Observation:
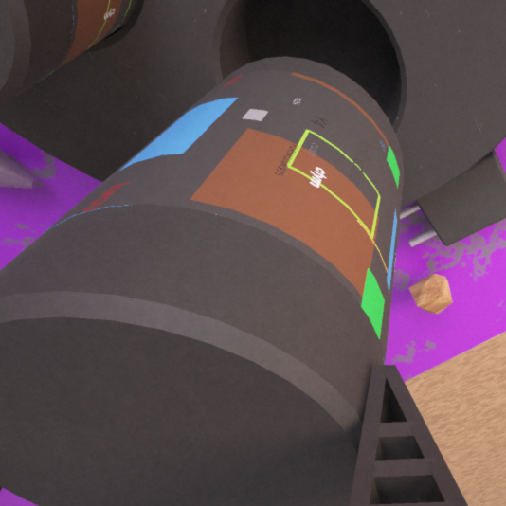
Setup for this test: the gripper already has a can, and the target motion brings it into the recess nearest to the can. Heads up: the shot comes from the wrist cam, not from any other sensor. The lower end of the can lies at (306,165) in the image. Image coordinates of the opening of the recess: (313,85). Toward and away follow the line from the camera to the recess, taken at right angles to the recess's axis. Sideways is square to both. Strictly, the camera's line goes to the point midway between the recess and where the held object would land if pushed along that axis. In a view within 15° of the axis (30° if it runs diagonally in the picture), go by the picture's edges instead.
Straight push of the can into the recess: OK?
No. Swing the can's rear end 4.9° right, pivoting on its leading end. Move the can 5 mm left and 10 mm to the near side. Then guide it straight in.
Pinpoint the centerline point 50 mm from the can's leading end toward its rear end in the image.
(266,250)
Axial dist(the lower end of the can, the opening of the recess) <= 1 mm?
No
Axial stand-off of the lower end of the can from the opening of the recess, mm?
39 mm
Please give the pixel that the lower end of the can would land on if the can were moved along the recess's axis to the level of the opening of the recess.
(318,118)
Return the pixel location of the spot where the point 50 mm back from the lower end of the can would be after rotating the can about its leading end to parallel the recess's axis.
(283,259)
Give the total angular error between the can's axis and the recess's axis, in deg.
5.0°
